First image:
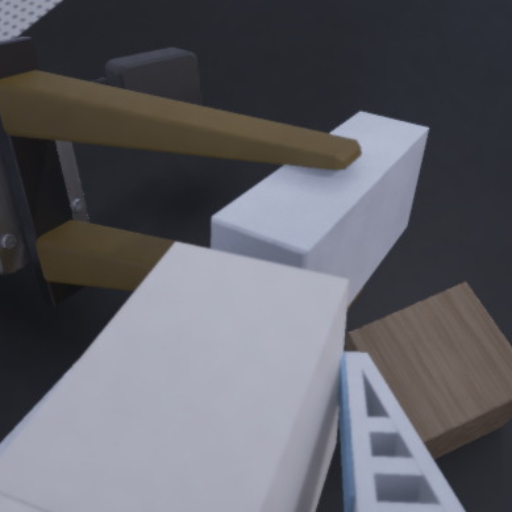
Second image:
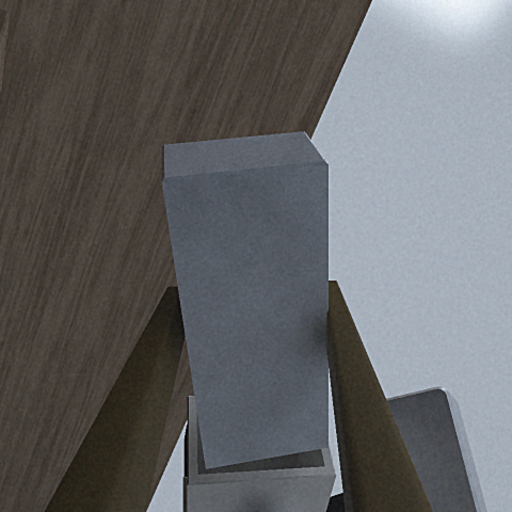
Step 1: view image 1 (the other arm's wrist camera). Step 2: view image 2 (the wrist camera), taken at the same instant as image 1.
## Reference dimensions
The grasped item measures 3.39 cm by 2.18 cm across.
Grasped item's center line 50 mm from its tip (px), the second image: (250, 284)
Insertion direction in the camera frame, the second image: [-0.10, 0.79, 0.60]
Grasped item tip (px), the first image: (251, 304)
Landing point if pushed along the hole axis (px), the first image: (230, 340)

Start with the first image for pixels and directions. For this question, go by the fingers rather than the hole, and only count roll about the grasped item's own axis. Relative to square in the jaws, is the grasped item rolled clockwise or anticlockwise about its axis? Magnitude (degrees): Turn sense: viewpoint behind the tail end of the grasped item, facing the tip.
Anticlockwise, 10.1°
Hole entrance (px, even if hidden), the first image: (262, 347)
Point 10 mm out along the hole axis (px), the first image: (279, 312)
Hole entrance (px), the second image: (258, 433)
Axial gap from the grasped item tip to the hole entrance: 10.8 mm

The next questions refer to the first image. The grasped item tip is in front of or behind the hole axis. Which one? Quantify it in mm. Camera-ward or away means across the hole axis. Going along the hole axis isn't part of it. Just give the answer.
Behind, 2.7 mm

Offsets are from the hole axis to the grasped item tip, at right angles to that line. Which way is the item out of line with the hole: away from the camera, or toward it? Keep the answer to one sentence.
It is out of line away from the camera.
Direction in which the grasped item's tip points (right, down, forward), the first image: [-0.49, 0.39, -0.78]

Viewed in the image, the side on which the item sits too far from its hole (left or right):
Left

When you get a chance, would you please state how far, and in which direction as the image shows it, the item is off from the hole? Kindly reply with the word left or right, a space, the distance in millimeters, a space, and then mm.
left 5.9 mm

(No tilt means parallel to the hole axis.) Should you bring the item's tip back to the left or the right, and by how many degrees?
The right, 10.9°

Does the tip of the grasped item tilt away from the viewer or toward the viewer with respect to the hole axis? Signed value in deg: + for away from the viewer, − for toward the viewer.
-3.3

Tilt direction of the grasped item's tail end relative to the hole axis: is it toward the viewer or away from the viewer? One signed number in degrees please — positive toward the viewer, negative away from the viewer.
-3.3
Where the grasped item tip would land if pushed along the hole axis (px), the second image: (259, 451)
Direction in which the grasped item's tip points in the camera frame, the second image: [0.04, 0.87, 0.49]

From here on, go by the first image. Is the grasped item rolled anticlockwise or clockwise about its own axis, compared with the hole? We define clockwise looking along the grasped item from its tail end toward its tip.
Anticlockwise
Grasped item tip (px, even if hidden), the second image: (262, 430)
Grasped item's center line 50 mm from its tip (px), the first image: (343, 210)
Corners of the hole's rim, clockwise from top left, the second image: (196, 402), (310, 397), (324, 466), (197, 474)

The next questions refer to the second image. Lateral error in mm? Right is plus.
1.0 mm

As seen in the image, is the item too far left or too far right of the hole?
Too far right
